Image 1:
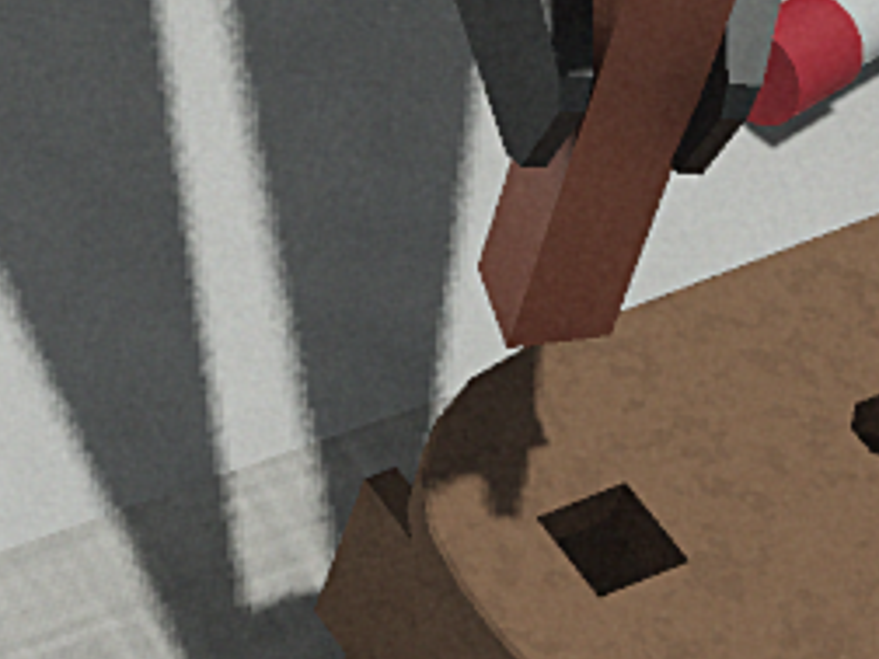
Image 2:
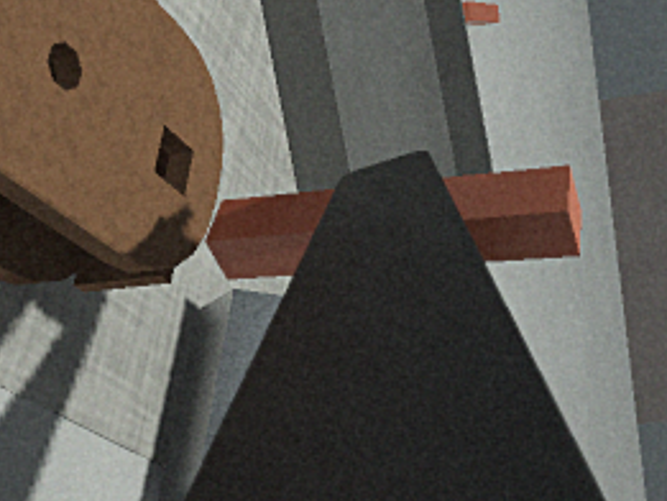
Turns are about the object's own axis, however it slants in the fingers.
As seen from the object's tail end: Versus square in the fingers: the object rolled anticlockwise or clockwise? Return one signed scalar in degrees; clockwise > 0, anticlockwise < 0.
-10
